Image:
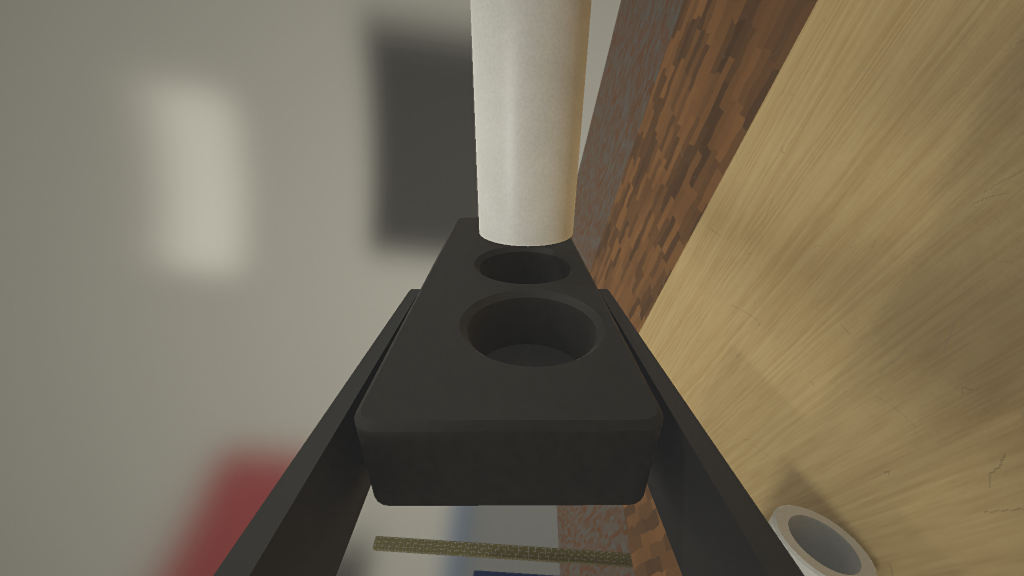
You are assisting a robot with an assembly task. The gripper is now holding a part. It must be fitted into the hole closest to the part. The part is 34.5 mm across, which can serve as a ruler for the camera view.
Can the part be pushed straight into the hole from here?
Yes. It's lined up and straight, so slide it straight in.
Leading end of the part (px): [525, 231]
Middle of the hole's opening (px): [525, 262]
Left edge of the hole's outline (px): [479, 261]
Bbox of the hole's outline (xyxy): [479, 247, 571, 281]
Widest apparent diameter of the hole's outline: 92 px
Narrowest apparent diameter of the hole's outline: 34 px
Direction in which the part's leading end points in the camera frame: [0.00, 0.90, 0.43]
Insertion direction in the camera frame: [0.00, 0.90, 0.43]
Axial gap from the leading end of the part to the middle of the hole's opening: 13 mm
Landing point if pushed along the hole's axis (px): [525, 262]
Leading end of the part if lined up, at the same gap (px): [525, 231]
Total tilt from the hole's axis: 0.0°
